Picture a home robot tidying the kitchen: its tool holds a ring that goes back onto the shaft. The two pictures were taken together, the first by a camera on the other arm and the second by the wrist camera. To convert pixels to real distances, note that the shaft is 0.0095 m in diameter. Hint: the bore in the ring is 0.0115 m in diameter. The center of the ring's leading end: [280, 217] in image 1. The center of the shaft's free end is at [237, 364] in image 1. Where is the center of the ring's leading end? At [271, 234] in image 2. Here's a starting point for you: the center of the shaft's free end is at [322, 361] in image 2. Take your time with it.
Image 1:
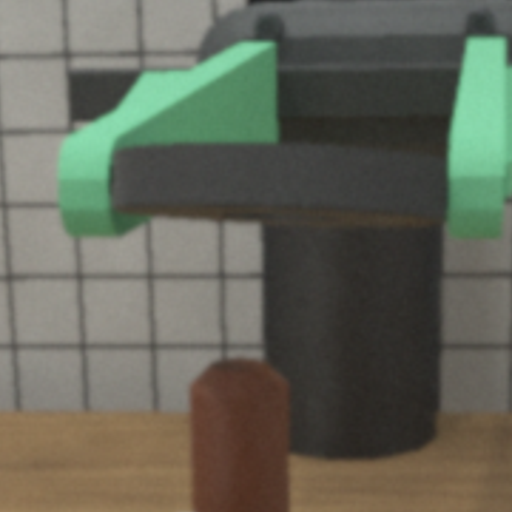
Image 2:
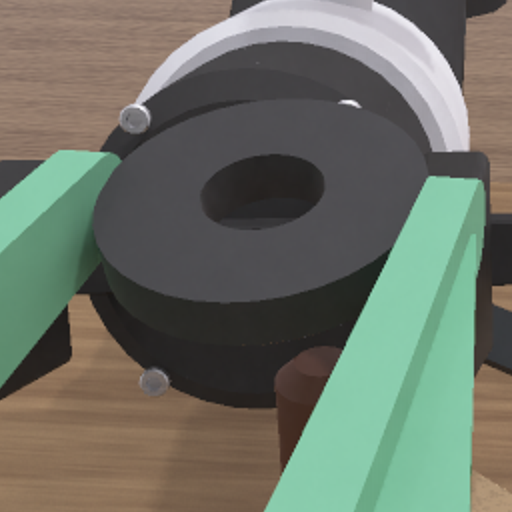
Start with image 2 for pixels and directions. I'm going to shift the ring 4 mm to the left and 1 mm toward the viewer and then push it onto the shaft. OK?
No. That move goes the wrong way. Swing the ring's back end 5° to the right and 11° away from the viewer, pivoting on its bottom. Shift the ring 4 mm to the right and 1 mm toward the viewer. Then push it straight on.
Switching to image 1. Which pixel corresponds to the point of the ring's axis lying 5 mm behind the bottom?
[282, 162]
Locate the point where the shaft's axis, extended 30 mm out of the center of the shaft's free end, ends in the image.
[229, 36]
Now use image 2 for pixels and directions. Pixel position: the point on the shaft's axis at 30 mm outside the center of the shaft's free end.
[307, 76]
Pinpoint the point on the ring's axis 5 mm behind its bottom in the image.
[263, 192]
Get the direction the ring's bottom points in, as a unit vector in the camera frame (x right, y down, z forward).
[0.04, 0.80, 0.60]
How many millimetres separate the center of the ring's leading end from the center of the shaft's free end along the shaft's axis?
14 mm
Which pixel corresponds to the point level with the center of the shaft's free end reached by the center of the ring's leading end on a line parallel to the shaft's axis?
[279, 359]
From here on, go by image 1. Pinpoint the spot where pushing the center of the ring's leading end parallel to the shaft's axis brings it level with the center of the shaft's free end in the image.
[282, 364]
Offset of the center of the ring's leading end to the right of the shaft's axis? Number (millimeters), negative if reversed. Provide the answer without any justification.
4
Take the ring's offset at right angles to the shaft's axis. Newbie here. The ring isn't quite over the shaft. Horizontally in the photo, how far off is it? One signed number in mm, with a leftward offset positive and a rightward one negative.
-4 mm
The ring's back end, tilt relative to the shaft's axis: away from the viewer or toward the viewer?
away
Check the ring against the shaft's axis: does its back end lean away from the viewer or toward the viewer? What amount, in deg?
away, 12°
